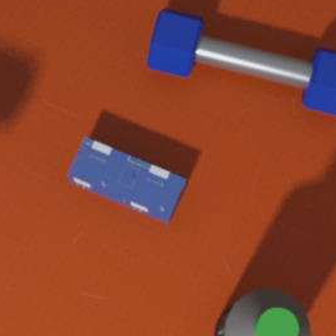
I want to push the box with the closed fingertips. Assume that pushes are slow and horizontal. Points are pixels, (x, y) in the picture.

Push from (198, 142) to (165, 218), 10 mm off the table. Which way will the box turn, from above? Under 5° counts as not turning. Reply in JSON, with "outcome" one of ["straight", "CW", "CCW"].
{"outcome": "CW"}
